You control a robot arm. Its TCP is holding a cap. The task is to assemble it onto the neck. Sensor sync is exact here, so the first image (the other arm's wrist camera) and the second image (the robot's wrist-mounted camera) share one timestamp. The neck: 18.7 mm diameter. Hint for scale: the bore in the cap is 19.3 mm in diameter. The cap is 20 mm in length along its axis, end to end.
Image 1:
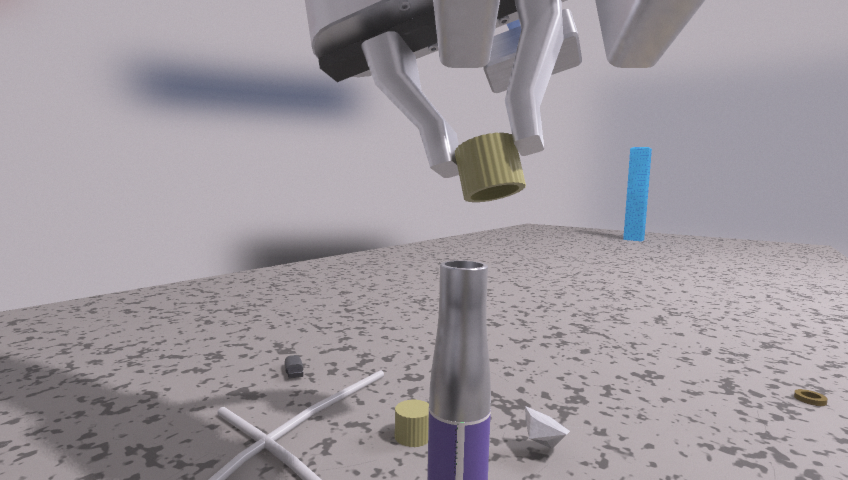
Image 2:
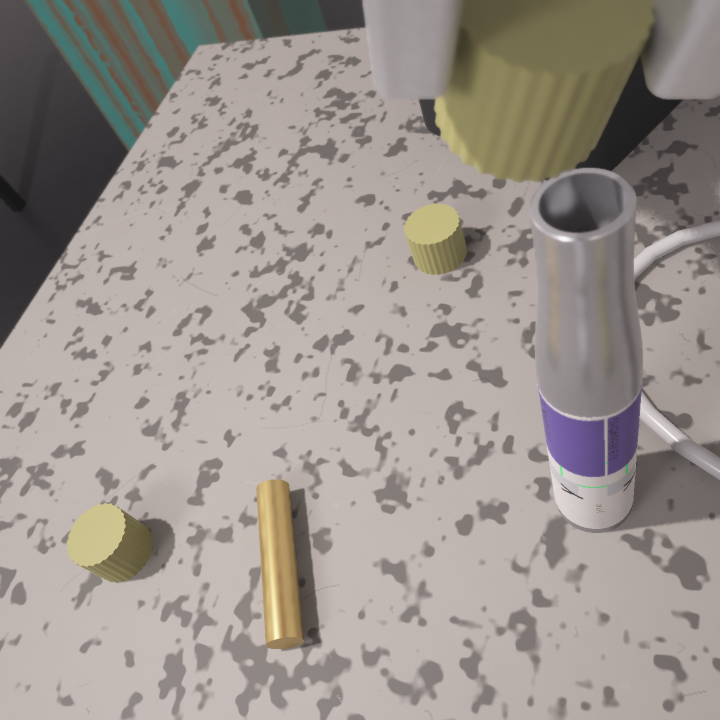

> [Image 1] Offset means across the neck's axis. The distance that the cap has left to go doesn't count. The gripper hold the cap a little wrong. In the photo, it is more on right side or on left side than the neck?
Right side
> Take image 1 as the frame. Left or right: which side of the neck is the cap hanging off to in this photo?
right
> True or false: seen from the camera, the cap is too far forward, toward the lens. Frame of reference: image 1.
False
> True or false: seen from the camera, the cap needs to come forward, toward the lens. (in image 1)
True
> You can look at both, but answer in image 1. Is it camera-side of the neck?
No.
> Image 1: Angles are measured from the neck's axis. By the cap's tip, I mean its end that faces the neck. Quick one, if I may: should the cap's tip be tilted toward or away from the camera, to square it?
Away
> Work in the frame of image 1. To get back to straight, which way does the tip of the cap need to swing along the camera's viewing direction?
Away from the camera
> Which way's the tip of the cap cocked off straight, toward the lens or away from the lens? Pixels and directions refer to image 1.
Toward
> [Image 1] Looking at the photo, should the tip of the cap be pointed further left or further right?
It should be pointed further left.
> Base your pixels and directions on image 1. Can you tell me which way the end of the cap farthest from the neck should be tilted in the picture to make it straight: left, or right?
Right
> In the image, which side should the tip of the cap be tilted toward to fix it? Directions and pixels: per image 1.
Left
